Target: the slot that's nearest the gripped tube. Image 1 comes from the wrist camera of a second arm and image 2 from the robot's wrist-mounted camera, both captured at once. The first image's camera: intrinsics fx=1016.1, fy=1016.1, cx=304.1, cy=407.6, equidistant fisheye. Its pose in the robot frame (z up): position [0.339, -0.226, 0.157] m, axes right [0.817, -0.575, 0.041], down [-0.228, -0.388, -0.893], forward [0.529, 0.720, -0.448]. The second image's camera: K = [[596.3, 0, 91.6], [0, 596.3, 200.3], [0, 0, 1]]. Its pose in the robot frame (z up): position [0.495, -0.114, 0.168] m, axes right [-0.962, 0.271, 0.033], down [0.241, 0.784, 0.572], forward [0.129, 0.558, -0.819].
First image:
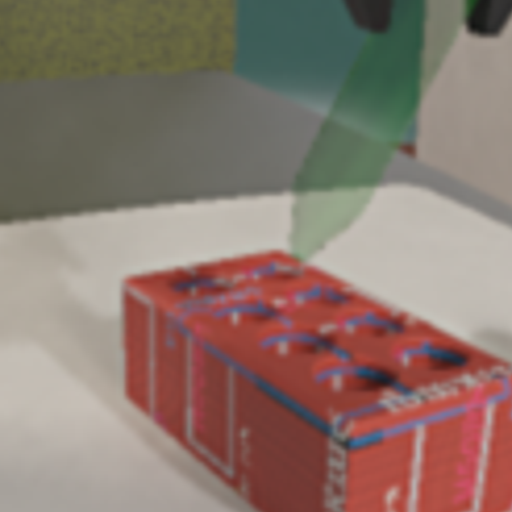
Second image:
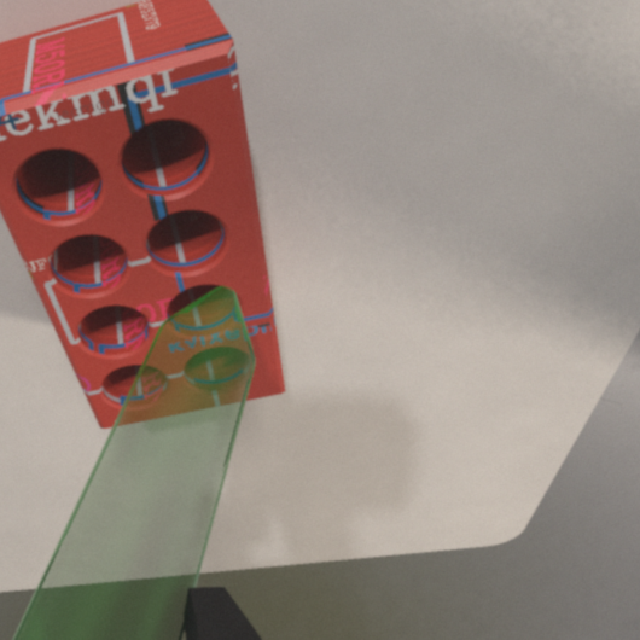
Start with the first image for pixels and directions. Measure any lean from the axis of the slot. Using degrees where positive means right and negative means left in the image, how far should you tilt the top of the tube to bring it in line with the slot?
-24°
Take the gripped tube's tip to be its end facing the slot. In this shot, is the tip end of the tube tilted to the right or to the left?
It's tilted to the left.
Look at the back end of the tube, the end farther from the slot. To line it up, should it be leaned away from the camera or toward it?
Toward it
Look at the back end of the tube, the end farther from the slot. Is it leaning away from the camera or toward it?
Away
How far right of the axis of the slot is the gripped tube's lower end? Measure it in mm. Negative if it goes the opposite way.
-1
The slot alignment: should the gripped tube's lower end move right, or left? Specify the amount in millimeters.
right, 1 mm
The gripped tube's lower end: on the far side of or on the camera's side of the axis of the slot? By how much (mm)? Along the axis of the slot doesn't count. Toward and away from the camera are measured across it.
camera's side, 8 mm
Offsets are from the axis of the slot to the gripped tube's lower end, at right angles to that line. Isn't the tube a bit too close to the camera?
Yes
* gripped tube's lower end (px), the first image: (297, 258)
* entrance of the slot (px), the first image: (297, 338)
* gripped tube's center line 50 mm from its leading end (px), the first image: (383, 91)
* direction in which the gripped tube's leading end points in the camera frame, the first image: [-0.45, 0.85, 0.28]
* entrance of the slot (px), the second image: (186, 244)
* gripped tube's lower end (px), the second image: (225, 294)
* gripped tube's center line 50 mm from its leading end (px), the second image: (152, 492)
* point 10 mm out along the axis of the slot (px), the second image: (193, 269)
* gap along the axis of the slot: 27 mm
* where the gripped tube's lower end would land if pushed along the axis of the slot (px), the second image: (203, 222)
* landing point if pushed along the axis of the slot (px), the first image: (293, 349)
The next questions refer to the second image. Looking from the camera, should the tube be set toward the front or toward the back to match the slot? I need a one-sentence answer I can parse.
It should be set toward the back.
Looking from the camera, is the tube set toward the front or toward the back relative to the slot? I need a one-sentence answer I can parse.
It is set toward the front.
